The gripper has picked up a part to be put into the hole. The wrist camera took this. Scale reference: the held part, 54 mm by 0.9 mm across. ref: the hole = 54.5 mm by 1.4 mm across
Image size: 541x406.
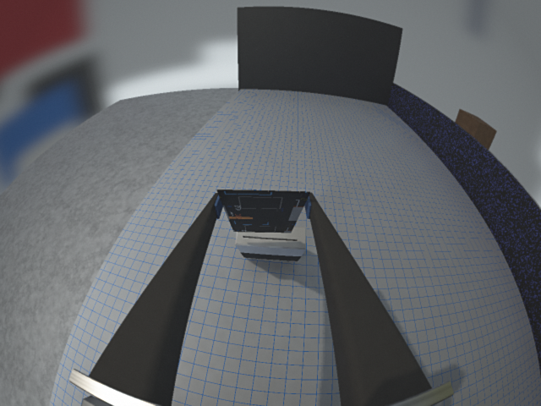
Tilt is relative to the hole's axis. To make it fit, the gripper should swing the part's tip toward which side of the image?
Right

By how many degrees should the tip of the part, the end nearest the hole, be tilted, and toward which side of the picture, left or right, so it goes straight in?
3° to the right

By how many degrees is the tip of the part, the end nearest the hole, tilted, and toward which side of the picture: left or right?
3° to the left

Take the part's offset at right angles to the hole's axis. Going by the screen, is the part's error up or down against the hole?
The error is up on the screen.

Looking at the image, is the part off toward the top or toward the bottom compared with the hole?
It's off toward the top of the image.

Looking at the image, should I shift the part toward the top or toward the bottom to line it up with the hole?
Shift it toward the bottom of the image.

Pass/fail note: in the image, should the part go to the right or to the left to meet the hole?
To the right

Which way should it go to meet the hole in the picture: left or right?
Right

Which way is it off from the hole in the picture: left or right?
Left

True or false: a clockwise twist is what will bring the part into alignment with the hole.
True
